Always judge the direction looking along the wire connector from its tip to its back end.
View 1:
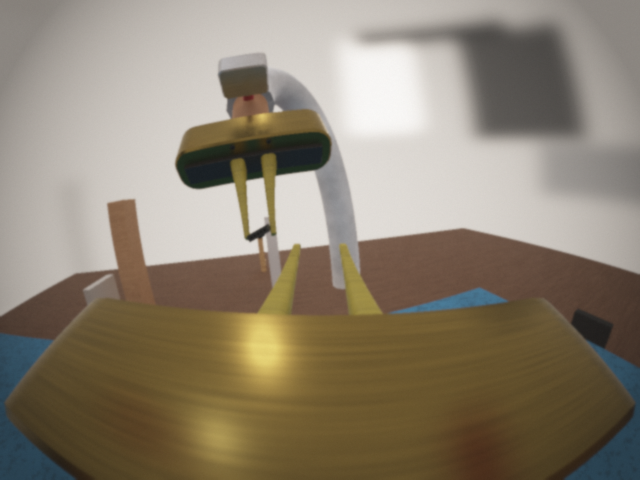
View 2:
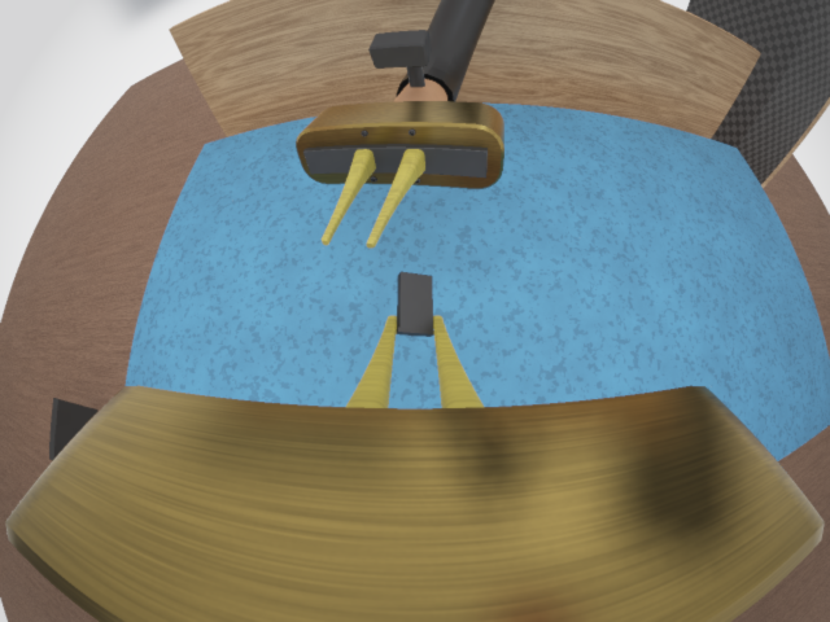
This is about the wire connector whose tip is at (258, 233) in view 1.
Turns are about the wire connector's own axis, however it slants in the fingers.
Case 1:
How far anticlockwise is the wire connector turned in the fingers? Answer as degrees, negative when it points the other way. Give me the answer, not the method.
20

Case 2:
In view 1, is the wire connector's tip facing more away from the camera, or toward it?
Toward
